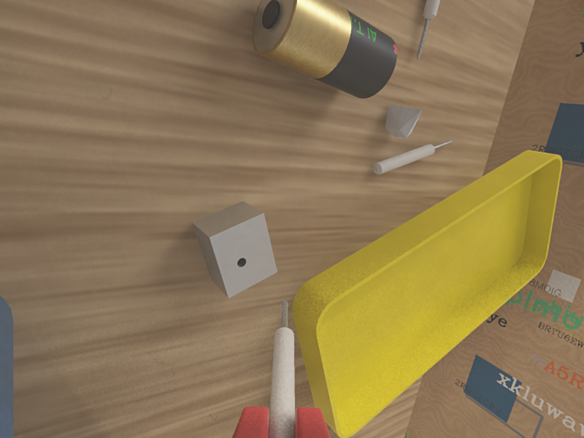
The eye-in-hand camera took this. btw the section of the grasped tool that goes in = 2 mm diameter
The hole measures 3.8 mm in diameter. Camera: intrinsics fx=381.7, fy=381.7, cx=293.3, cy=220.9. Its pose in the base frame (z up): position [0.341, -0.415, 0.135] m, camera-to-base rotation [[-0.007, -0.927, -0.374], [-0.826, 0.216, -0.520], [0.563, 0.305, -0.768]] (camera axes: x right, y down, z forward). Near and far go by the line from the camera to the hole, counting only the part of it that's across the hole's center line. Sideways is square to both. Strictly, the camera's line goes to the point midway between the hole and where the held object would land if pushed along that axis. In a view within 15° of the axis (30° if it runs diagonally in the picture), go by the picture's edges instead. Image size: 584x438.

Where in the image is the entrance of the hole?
(241, 262)
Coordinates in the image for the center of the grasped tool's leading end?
(285, 299)
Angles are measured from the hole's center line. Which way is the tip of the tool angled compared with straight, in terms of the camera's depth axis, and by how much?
Away from the camera, 24°
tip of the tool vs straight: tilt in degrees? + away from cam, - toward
+24°
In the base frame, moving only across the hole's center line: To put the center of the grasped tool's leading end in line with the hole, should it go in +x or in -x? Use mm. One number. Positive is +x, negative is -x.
8
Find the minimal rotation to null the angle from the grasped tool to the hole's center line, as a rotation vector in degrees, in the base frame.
[34, -1, 0]
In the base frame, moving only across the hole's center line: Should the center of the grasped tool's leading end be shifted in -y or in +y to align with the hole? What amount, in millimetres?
7 mm +y
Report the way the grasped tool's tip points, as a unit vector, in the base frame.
[-0.01, -0.56, -0.83]
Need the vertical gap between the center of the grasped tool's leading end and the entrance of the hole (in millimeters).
20
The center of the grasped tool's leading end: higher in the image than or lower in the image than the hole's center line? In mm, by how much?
0 mm
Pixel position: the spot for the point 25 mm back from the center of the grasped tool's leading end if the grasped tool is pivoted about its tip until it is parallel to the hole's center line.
(329, 336)
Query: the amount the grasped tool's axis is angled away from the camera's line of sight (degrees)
33
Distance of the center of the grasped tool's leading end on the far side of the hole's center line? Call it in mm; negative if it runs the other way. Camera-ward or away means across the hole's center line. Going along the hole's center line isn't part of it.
11
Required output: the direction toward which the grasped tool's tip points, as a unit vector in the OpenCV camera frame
[-0.01, -0.36, 0.93]
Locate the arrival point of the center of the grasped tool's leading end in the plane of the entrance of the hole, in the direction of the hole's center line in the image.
(258, 276)
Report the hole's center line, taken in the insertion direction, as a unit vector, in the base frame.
[0.00, 0.00, -1.00]
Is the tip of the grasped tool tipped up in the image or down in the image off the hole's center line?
Up
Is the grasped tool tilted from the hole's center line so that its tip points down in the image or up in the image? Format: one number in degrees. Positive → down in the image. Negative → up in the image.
-25
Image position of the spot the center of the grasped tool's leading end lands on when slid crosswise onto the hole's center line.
(268, 284)
